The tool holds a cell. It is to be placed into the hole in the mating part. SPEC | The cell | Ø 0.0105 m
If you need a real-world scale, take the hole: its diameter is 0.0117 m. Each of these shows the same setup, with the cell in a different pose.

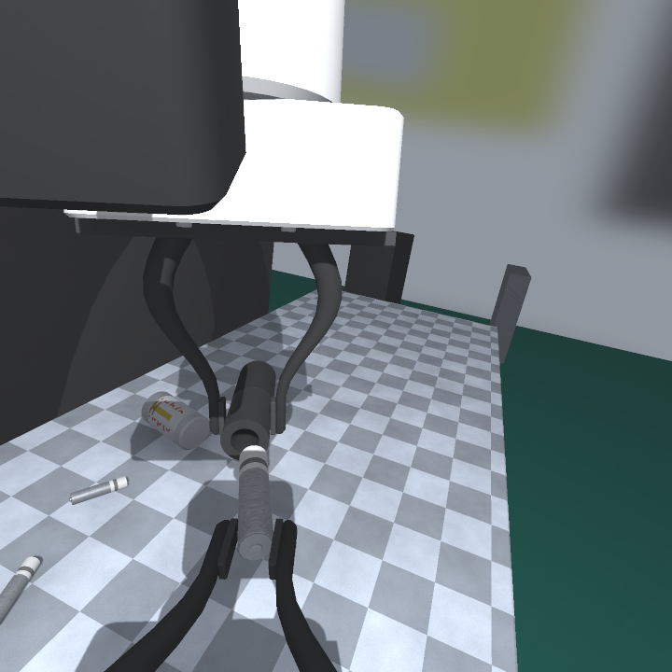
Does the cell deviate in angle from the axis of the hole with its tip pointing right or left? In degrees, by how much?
6 deg left
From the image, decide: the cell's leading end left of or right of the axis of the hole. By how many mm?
4 mm right
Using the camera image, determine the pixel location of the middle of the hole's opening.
[244, 440]

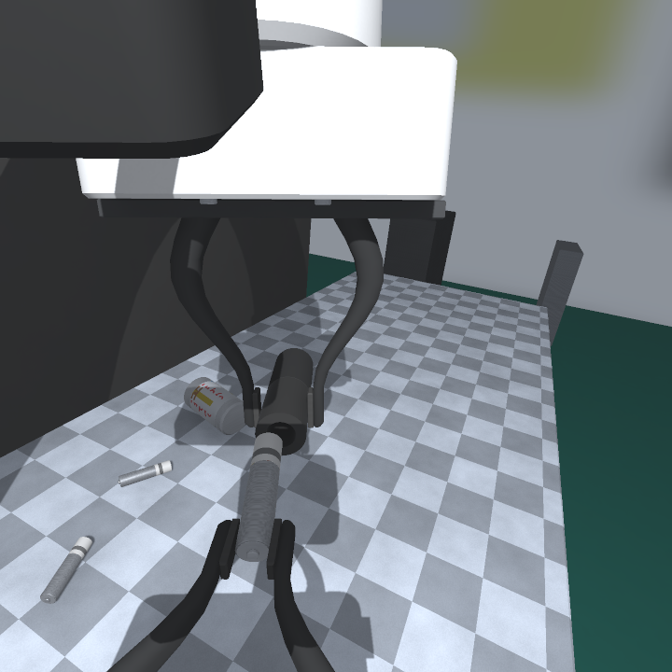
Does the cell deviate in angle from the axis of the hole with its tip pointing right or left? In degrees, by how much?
4 deg left
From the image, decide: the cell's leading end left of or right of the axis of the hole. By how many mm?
4 mm left
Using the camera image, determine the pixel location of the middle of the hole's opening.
[280, 434]

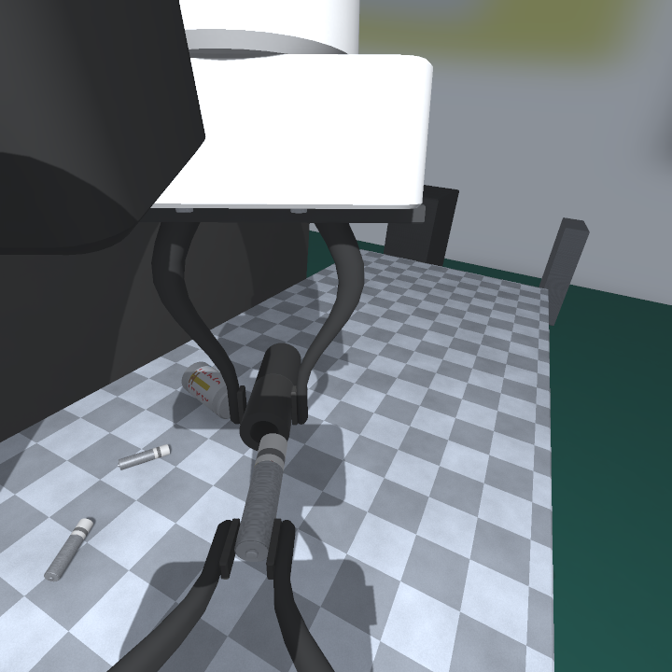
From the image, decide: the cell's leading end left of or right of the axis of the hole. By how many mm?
5 mm right
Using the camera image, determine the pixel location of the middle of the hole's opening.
[264, 432]
